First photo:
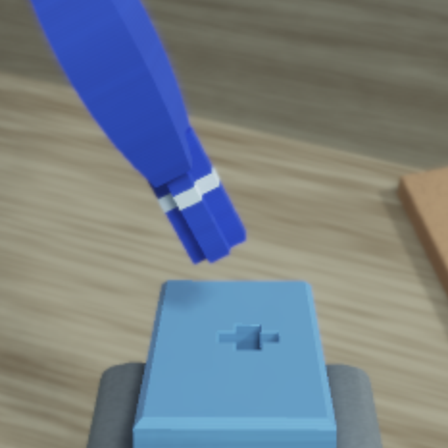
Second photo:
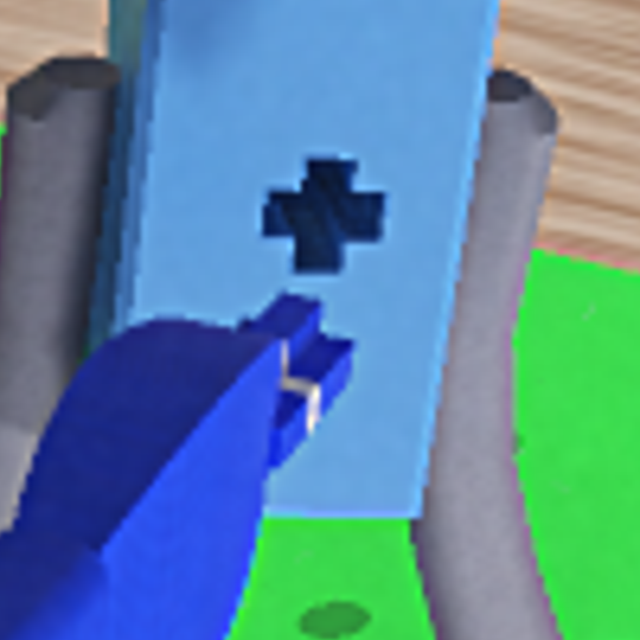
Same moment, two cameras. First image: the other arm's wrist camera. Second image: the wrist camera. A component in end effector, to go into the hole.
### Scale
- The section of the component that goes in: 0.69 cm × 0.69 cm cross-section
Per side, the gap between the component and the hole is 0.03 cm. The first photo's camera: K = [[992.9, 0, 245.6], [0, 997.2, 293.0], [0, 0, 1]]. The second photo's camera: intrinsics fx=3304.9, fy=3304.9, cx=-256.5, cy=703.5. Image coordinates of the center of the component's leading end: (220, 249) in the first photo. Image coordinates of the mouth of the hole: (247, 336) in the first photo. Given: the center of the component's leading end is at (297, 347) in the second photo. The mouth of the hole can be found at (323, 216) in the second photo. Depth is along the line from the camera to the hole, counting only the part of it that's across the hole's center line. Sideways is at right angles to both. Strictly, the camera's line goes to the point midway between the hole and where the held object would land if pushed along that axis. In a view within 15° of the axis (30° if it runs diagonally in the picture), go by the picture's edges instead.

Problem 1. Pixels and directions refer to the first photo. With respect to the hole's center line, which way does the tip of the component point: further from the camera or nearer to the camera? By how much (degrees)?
Further, 1 degree

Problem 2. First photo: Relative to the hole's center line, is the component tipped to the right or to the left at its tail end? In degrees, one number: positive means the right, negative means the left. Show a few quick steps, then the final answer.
Tip at (220, 249)
20 mm back along its center line: (137, 95)
If it were straight, that would be at (221, 75)
The difference has a component of 83.3 px to the left
At about 9.15 px/mm, that's 83.3 / 9.15 = 9.1 mm
Its tail end leans asin(9.1 / 20) = 27° that way, so its tip points to the right
Answer: -27

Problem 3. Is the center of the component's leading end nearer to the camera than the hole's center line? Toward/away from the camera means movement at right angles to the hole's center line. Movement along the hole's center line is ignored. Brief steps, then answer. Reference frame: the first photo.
The first photo: tip at (220, 249), hole at (247, 336)
The second photo: tip at (297, 347), hole at (323, 216)
Let g be the gap along the axis, d the offset away from the first photo's camera, and s the offset to the right in the first photo
s ≈ -3.3 mm
In the first photo it looks 10.1 mm out along the axis: 0.91 g + 0.42 d + 0.01 s = 10.1
In the second photo it looks 6.4 mm out along the axis: 0.41 g - 0.79 d + 0.46 s = 6.4
Solving: g = 12.7 mm, d = -3.4 mm
Answer: Yes
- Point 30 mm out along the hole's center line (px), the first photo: (251, 94)
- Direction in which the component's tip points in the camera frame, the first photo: [0.45, 0.83, 0.35]
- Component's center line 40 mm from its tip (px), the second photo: (52, 633)
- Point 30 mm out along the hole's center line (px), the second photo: (419, 420)
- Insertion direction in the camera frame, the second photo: [-0.02, -0.50, 0.87]
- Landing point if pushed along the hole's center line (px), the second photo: (263, 265)
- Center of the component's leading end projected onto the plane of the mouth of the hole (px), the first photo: (220, 348)

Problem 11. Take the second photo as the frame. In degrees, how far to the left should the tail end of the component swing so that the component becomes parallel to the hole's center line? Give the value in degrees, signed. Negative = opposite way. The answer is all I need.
-24
